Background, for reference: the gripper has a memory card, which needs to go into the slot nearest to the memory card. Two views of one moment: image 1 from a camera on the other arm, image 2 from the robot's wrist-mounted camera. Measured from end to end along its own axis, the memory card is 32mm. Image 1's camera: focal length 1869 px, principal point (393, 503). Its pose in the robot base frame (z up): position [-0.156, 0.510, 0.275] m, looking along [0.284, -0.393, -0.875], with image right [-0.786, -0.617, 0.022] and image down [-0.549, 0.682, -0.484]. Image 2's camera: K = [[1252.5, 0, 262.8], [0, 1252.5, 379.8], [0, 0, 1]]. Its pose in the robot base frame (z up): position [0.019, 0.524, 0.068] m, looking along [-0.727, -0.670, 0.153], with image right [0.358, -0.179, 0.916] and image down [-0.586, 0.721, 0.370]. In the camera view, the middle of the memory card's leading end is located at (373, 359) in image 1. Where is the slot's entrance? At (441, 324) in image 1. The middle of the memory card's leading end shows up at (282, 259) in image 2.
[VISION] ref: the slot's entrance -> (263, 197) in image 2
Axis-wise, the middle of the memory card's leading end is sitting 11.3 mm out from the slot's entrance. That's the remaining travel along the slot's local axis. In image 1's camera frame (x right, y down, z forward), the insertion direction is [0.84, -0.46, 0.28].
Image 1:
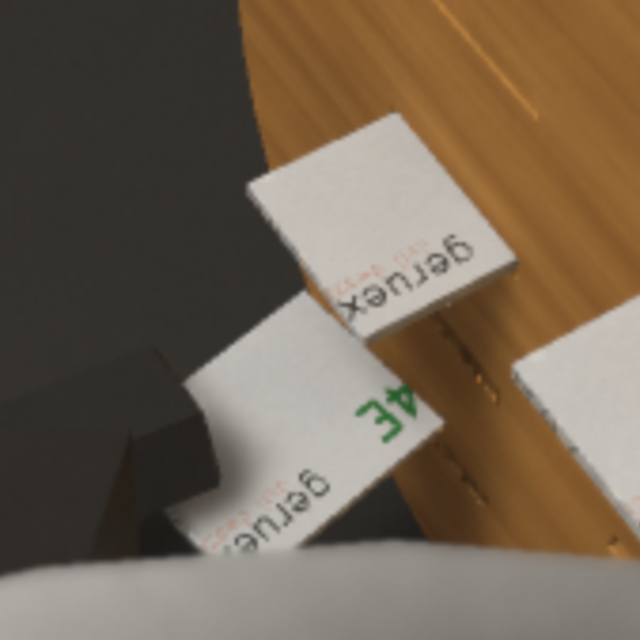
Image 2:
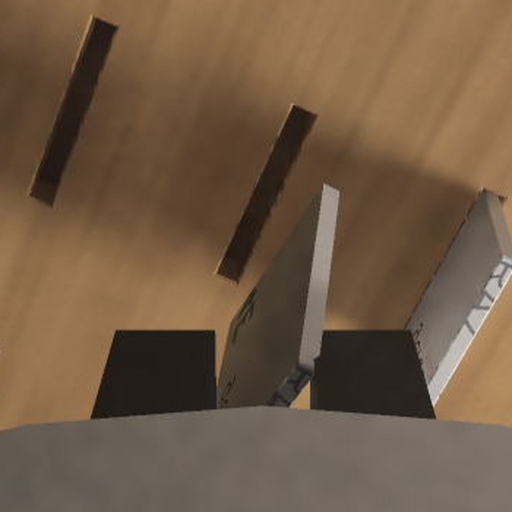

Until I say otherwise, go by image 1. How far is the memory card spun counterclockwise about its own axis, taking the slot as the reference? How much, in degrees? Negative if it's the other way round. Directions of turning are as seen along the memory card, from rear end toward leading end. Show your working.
Across its leading end, its midline runs from (304, 294) to (444, 425)
Matched to the slot, that would run from (304, 299) to (445, 420)
So it's rolled about 5° clockwise
Answer: -5
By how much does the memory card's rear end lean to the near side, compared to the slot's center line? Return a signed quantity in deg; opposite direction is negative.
7
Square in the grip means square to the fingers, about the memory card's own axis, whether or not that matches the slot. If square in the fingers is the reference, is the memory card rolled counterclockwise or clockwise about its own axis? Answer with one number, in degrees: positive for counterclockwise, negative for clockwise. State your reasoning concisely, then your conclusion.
Across its leading end, its midline runs from (304, 294) to (444, 425)
Square in the fingers, that would run from (309, 325) to (442, 394)
So it's rolled about 28° clockwise
Answer: -28
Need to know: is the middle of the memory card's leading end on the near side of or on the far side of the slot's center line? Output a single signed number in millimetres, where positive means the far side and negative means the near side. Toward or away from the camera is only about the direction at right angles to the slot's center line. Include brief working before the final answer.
Image 1: leading end at (373, 359), slot at (441, 324)
Image 2: leading end at (282, 259), slot at (263, 197)
Let g be the gap along the axis, d the offset away from image 1's camera, and s the offset downward in image 1
s ≈ -0.1 mm
In image 1 it looks 9.1 mm out along the axis: 0.94 g + 0.34 d = 9.1
In image 2 it looks 7.0 mm out along the axis: 0.36 g - 0.65 d + 0.66 s = 7.0
Solving: g = 11.3 mm, d = -4.6 mm
Answer: -4.6
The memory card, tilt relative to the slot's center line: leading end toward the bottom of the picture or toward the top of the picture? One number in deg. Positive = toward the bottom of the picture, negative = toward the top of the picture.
-10
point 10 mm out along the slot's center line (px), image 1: (373, 360)
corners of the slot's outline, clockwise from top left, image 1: (387, 247), (499, 390), (497, 403), (387, 261)
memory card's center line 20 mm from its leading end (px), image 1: (250, 457)
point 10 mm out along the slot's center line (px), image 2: (259, 227)
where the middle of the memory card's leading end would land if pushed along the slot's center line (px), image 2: (285, 223)
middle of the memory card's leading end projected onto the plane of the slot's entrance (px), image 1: (452, 317)
